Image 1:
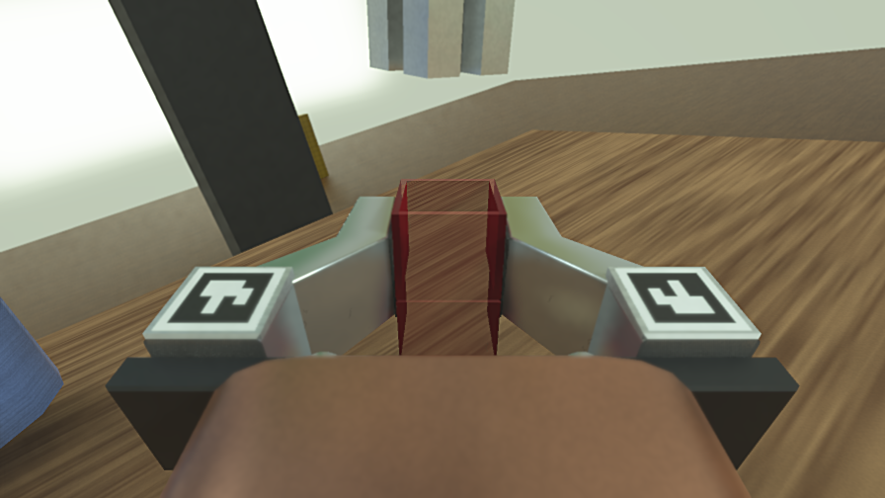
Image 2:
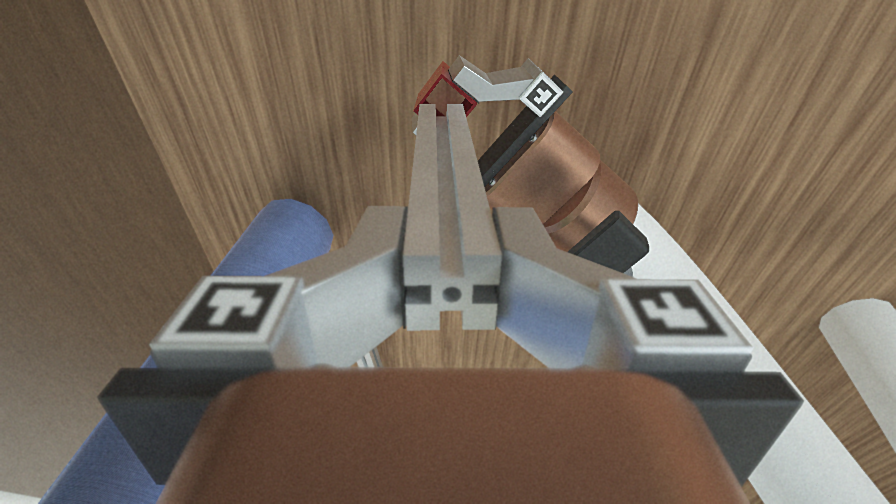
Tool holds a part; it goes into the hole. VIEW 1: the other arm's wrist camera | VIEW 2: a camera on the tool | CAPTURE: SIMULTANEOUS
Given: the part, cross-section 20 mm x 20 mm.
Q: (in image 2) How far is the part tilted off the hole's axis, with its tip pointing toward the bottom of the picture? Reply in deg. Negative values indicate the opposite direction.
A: +0.7
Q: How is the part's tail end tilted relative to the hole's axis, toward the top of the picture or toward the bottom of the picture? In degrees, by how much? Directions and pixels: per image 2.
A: 0.7° up
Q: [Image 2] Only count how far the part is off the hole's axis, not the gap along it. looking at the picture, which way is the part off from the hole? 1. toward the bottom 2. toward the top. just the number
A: 1
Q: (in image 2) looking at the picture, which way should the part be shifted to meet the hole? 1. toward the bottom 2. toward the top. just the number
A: 2
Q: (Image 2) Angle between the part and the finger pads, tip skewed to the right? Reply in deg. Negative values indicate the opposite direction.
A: -1.6
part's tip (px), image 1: (437, 70)
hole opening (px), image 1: (448, 194)
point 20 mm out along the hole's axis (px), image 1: (448, 104)
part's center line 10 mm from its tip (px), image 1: (439, 14)
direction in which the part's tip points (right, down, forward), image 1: [-0.03, 0.88, 0.47]
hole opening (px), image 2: (445, 107)
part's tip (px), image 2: (441, 125)
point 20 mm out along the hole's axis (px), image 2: (444, 118)
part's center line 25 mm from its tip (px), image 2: (442, 141)
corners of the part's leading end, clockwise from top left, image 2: (419, 103), (462, 104), (461, 146), (420, 146)
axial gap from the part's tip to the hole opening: 26 mm
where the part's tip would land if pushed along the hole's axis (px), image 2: (442, 111)
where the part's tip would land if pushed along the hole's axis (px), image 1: (438, 194)
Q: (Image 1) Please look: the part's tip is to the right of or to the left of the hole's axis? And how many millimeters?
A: 2 mm left
